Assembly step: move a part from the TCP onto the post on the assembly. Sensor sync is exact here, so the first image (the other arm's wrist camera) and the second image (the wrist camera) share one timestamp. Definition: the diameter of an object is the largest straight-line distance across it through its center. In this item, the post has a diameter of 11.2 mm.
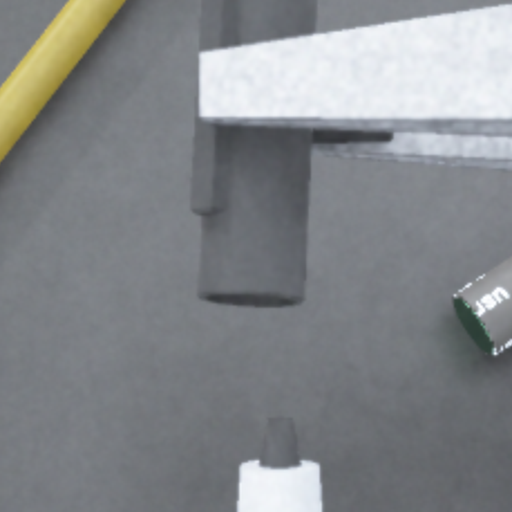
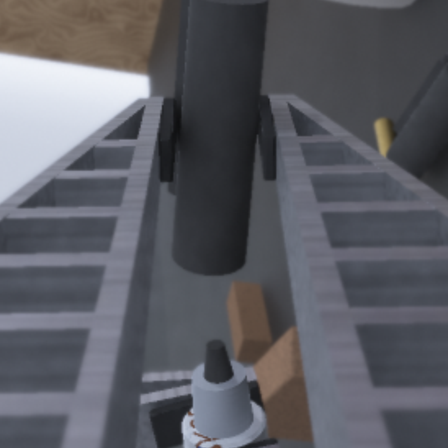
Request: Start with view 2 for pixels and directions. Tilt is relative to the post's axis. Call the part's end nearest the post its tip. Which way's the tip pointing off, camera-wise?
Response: Away from the camera.

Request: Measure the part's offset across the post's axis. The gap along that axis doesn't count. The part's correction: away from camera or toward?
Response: Toward the camera.

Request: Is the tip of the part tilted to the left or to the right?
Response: The tip is tilted to the left.

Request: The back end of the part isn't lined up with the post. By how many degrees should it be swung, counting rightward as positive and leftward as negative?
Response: -10°

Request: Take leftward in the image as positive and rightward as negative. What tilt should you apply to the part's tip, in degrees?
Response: -10°
